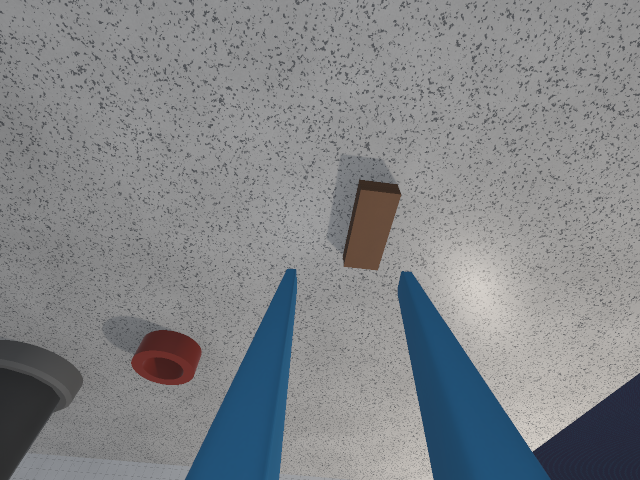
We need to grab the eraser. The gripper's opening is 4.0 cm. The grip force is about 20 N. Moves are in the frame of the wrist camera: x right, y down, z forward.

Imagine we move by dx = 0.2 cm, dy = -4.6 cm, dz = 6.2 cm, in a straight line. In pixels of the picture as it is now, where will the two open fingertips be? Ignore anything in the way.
(307, 186) and (375, 187)

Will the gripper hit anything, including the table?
Yes.

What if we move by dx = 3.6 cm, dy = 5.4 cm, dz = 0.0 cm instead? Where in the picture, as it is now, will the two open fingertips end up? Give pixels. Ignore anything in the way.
(388, 416) and (491, 419)

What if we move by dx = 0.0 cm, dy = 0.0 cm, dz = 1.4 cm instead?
(299, 274) and (391, 276)

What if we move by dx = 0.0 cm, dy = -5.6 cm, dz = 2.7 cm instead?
(300, 153) and (385, 155)

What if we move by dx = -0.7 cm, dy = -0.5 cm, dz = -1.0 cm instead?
(276, 268) and (387, 271)

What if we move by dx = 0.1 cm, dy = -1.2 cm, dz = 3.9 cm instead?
(304, 245) and (382, 246)

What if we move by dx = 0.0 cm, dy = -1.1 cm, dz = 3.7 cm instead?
(301, 247) and (381, 248)

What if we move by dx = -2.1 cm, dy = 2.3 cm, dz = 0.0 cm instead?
(243, 337) and (345, 340)

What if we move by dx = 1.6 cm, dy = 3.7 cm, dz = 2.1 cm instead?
(335, 354) and (423, 356)
